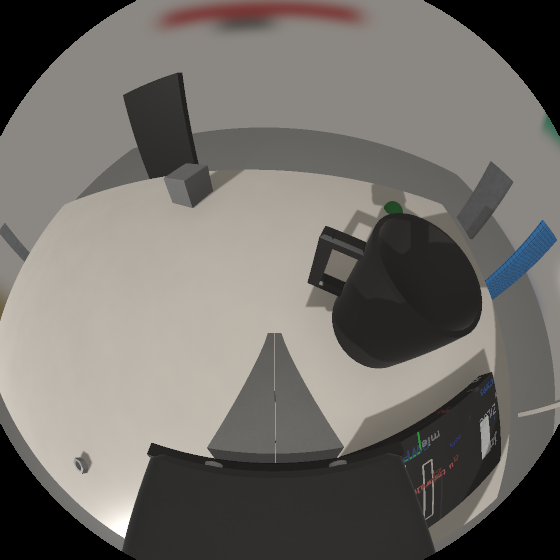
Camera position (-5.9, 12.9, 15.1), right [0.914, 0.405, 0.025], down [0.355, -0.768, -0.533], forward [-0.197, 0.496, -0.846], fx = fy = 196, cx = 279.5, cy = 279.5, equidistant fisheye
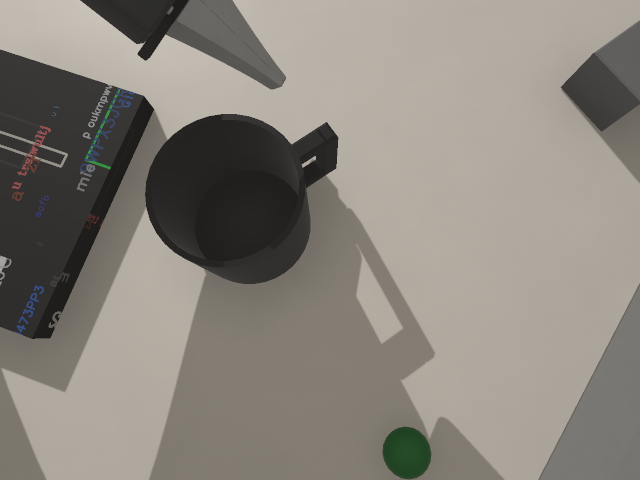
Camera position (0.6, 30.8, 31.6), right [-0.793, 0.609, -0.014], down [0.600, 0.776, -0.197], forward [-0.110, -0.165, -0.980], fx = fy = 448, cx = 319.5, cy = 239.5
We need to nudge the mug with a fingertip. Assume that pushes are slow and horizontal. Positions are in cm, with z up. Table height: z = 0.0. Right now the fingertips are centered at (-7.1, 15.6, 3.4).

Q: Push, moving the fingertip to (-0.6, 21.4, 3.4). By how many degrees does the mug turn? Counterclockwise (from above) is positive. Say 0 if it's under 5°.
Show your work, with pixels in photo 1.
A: The push goes from (274, 341) to (386, 300).
In photo 1, it goes mostly right.
The center of mass is at (390, 300).
The push's line passes through the center of mass.
Pushing right, through the center of mass, slides it with almost no turn.
Answer: 0

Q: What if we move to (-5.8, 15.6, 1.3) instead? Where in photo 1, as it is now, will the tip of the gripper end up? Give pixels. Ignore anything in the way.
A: (291, 355)
